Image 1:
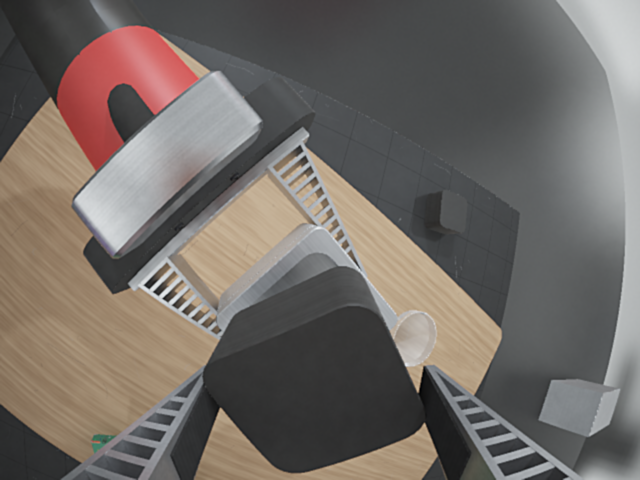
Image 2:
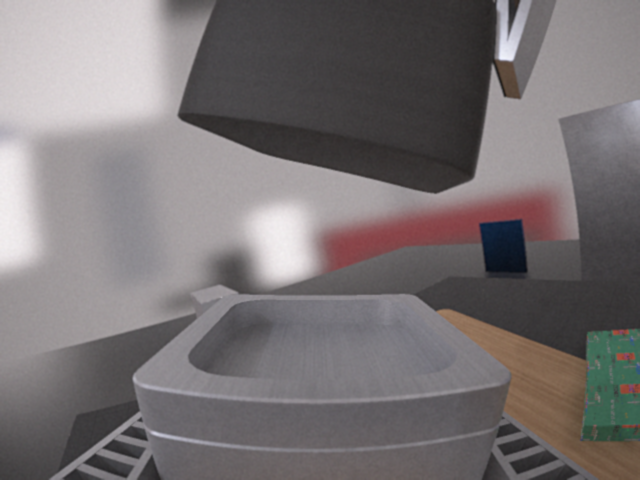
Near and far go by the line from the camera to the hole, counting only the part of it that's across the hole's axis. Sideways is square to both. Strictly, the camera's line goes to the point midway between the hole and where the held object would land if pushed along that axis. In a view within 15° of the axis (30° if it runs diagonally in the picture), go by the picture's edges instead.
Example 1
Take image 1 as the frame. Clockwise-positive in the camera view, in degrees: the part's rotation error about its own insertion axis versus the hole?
13°

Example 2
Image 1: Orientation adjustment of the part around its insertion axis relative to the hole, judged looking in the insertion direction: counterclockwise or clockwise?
counterclockwise

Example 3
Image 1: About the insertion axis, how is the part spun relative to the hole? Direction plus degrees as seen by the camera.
CW 13°

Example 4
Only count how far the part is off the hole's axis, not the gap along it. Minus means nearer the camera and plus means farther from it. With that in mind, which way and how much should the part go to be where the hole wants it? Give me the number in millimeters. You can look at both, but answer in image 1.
+7.0 mm

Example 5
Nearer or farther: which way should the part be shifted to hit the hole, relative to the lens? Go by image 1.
Farther

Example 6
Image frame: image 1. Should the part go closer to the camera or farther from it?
Farther

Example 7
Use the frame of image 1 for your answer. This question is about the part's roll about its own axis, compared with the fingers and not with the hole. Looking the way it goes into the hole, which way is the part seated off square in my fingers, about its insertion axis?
Counterclockwise

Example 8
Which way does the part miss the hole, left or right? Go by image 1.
left

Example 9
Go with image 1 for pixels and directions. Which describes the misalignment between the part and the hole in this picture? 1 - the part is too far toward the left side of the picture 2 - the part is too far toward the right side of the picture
1

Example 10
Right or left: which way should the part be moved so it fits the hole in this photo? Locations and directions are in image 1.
right

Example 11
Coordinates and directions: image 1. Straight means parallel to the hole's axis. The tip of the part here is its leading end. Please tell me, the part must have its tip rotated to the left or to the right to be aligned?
To the left.

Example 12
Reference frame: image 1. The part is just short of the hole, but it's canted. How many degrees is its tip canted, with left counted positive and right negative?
-14°

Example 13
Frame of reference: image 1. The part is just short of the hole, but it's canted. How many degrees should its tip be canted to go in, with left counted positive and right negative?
+14°
